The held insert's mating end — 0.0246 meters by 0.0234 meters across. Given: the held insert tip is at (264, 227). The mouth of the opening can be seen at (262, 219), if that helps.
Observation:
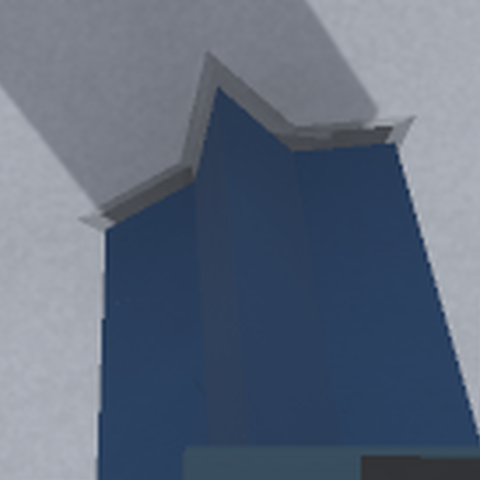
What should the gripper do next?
It's lined up and straight, so guide it straight in.
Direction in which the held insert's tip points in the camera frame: [0.01, -0.23, 0.97]
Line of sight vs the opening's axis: 21°
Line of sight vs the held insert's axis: 21°
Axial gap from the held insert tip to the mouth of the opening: 2.4 mm
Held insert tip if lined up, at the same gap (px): (263, 229)
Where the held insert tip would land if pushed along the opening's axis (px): (262, 216)
